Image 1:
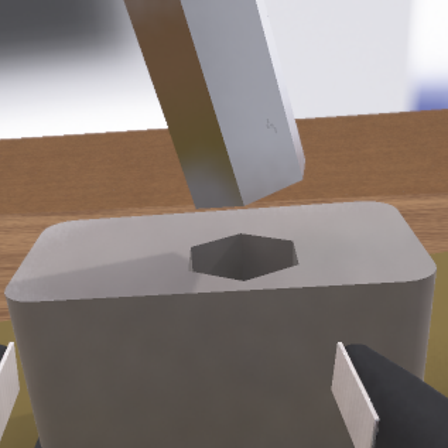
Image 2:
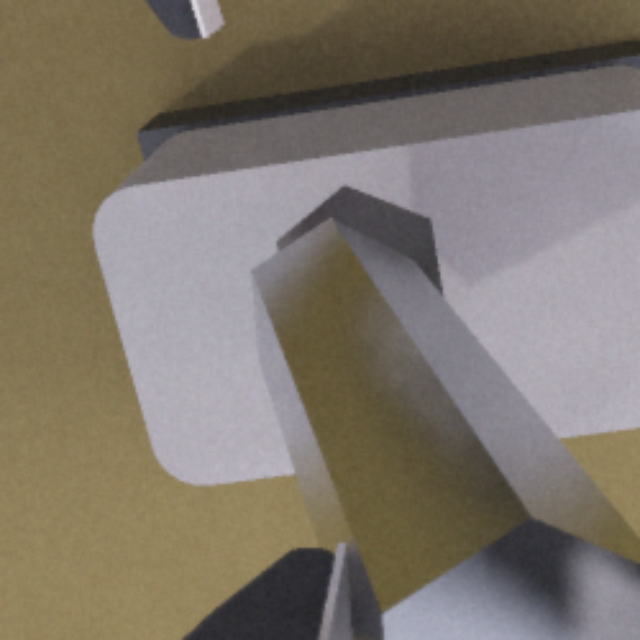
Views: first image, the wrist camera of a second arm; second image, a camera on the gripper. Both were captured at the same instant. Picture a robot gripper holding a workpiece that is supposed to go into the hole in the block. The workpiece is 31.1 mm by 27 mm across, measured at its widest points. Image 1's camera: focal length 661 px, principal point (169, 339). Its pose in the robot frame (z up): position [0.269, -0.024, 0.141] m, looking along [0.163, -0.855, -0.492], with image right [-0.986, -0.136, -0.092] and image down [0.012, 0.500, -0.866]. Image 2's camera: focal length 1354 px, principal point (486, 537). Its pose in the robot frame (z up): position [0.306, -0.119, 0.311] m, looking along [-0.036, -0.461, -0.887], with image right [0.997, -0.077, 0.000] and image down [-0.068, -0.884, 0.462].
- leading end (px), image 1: (251, 184)
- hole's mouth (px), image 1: (242, 255)
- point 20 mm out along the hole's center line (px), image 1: (239, 181)
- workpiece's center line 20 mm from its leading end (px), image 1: (227, 105)
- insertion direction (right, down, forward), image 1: [0.09, 0.87, 0.49]
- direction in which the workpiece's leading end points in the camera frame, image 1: [0.34, 0.83, 0.44]
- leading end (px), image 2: (335, 309)
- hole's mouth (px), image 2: (361, 274)
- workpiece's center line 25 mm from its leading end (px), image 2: (359, 355)
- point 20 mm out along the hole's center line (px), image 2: (351, 308)
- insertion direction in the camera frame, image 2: [0.00, -0.46, 0.89]
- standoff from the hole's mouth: 19 mm
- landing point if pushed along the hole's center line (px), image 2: (345, 277)
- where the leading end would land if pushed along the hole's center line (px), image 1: (253, 254)
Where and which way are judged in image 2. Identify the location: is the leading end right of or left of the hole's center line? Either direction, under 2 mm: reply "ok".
left
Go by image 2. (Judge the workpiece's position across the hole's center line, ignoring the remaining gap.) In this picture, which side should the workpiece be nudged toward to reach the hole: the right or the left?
It should be nudged toward the right.
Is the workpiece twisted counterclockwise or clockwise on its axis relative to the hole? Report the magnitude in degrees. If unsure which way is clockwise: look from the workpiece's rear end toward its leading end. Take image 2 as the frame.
clockwise, 8°
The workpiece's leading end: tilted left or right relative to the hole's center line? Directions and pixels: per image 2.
left
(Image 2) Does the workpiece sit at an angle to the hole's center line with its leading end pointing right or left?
left
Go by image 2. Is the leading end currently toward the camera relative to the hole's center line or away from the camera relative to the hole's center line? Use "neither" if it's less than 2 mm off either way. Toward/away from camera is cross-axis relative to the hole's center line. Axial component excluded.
neither
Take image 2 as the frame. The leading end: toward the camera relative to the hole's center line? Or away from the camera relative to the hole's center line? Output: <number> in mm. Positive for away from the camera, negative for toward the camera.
1
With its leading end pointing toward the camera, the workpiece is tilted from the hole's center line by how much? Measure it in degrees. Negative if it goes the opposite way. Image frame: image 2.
-6
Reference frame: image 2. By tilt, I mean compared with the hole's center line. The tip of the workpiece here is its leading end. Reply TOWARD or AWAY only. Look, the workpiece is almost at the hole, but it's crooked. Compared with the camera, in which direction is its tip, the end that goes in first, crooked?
AWAY
